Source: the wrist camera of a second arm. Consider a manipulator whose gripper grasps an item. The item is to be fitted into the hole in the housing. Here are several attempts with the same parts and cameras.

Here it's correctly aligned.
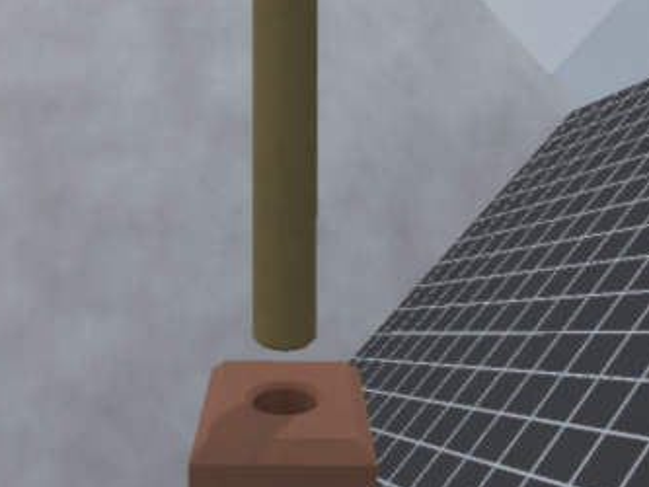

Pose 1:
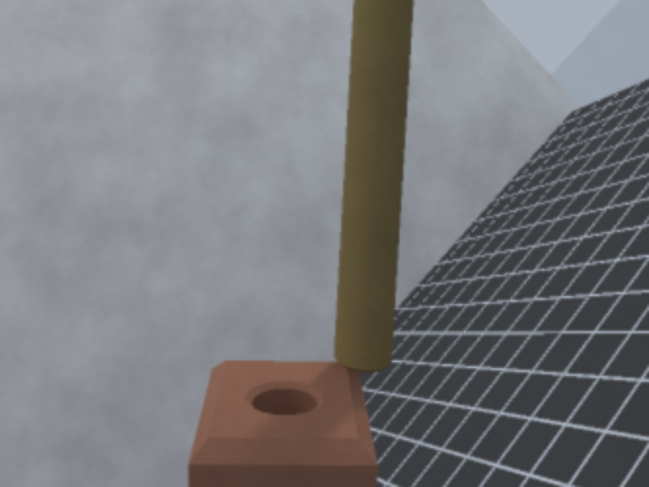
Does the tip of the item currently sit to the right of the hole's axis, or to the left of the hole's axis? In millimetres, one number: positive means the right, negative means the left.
8.4
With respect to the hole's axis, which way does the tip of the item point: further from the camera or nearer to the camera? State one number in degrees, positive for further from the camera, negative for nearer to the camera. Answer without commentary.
2
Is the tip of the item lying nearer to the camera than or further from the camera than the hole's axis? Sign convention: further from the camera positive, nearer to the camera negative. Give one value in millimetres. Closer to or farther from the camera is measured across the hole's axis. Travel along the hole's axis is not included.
8.7
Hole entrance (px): (284, 397)
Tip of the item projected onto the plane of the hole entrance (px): (362, 364)
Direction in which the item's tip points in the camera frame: [-0.05, 1.00, 0.08]
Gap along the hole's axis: 0.3 mm

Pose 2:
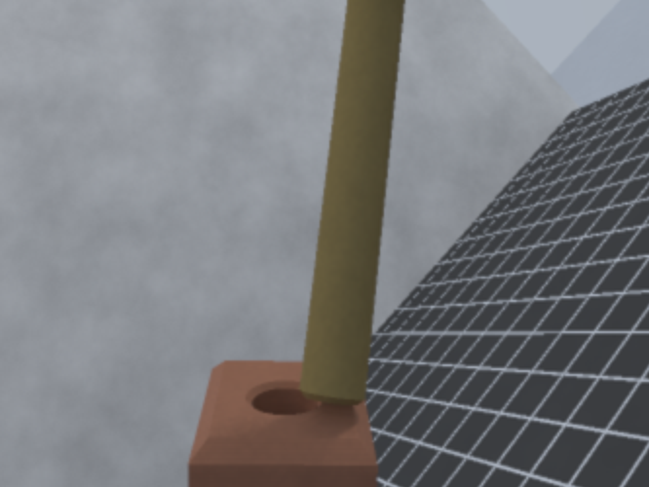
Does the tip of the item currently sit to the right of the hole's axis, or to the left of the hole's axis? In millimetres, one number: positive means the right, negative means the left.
4.8
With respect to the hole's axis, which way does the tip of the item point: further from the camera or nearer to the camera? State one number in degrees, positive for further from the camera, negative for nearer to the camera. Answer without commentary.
-19
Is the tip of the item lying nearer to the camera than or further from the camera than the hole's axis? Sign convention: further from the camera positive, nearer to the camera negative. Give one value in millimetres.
-3.1
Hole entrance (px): (284, 397)
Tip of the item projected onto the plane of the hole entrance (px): (331, 411)
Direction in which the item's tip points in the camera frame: [-0.13, 0.95, -0.29]
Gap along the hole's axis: 1.1 mm

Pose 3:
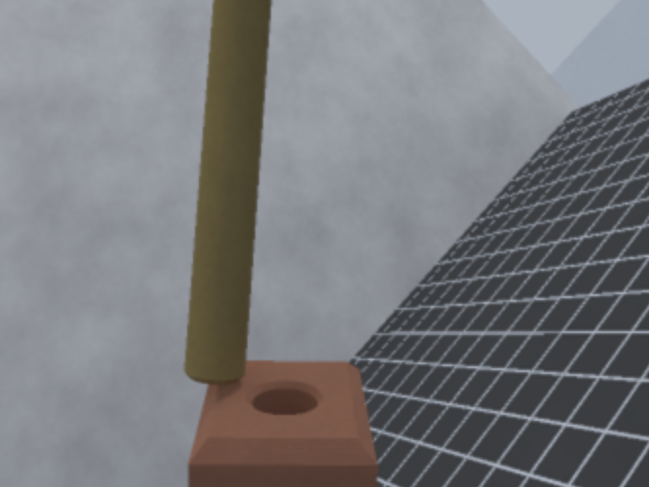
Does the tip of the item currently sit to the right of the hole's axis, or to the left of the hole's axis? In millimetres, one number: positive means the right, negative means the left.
-7.4
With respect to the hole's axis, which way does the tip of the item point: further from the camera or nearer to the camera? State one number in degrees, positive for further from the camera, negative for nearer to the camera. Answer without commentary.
-8
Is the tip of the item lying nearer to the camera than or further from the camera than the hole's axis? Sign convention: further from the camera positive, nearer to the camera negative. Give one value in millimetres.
3.8
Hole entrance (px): (284, 397)
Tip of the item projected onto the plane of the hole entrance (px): (214, 382)
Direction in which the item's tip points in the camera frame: [-0.07, 0.99, -0.10]
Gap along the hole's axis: 0.6 mm

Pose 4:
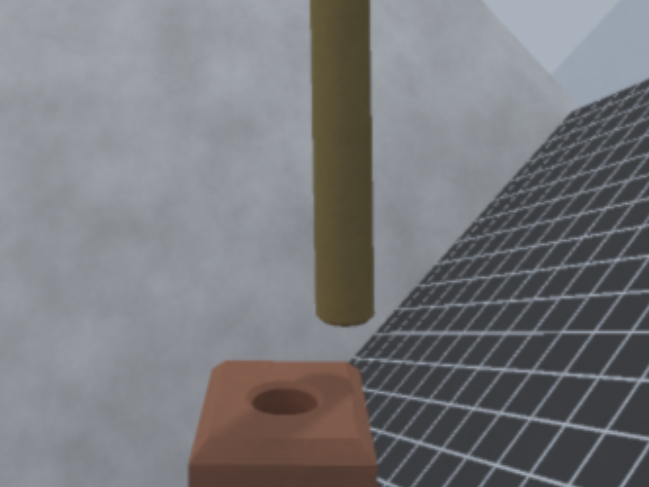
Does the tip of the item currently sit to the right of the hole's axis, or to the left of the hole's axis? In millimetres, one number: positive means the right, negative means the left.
6.5
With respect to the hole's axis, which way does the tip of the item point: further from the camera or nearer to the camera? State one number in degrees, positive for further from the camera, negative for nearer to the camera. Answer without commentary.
0
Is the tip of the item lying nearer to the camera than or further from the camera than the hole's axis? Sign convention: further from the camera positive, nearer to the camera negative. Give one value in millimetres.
7.0
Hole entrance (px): (284, 397)
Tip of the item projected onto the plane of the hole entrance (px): (344, 370)
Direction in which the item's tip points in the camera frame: [0.02, 1.00, 0.04]
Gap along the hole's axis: 5.9 mm

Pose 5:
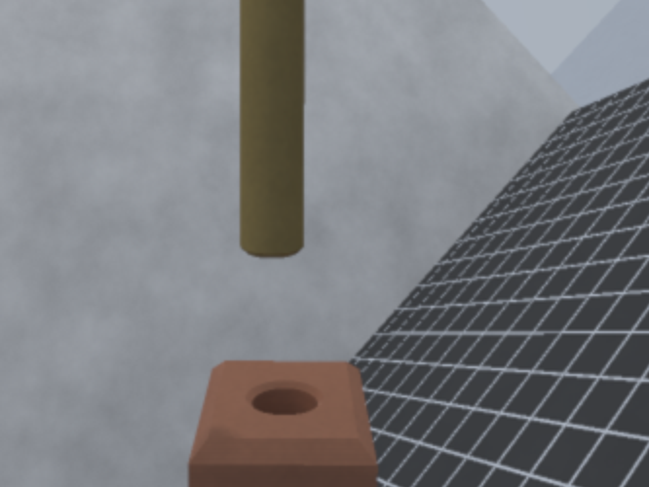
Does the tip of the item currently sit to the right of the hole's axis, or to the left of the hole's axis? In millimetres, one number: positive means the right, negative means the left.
-1.3
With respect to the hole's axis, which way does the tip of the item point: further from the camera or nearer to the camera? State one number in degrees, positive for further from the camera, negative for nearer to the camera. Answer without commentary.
0
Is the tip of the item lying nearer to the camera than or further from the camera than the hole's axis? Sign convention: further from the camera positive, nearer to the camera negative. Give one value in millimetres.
0.5
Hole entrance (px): (284, 397)
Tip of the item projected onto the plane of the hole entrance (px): (271, 395)
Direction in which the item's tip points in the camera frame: [0.00, 1.00, 0.04]
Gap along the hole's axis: 15.2 mm

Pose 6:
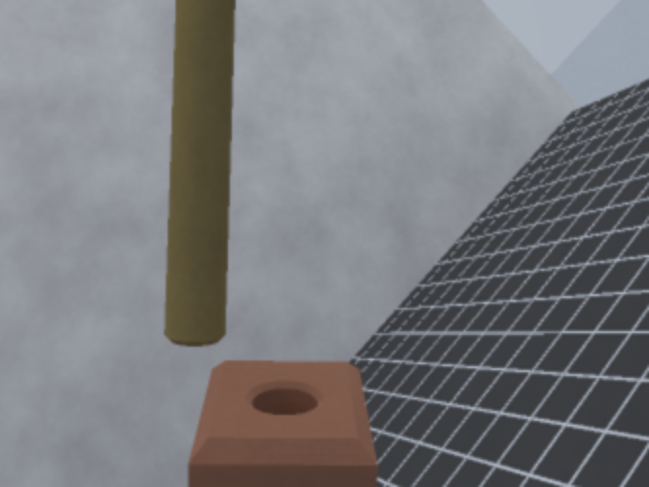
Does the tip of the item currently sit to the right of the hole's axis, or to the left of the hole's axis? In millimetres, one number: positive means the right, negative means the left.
-9.5
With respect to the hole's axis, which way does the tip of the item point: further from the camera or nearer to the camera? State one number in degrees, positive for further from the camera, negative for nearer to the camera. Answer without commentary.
-6
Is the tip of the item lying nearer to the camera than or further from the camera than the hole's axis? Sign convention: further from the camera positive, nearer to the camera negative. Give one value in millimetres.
4.1
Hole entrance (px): (284, 397)
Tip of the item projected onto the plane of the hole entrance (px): (194, 382)
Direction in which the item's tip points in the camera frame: [-0.03, 1.00, -0.07]
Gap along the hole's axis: 4.7 mm

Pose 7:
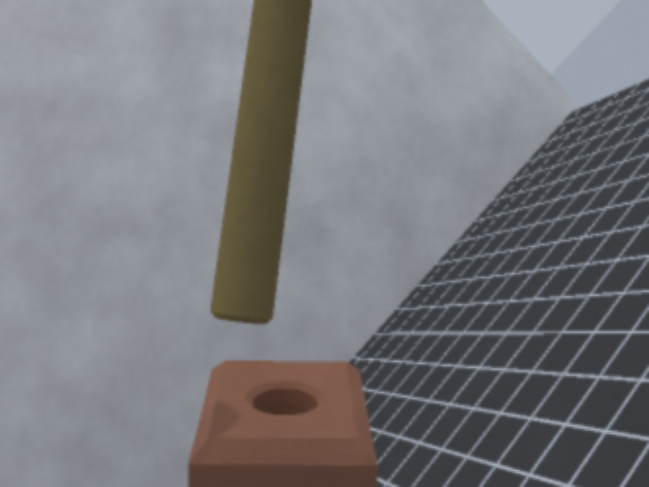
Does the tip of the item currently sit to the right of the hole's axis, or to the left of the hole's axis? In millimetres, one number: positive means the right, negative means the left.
-4.6
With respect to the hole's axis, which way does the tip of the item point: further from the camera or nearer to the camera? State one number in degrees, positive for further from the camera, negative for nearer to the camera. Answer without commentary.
-15
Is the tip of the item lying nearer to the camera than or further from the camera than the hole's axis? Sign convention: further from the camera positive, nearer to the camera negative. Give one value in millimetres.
0.6
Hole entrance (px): (284, 397)
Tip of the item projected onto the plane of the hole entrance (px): (240, 395)
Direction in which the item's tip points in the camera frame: [-0.12, 0.97, -0.23]
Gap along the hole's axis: 7.9 mm
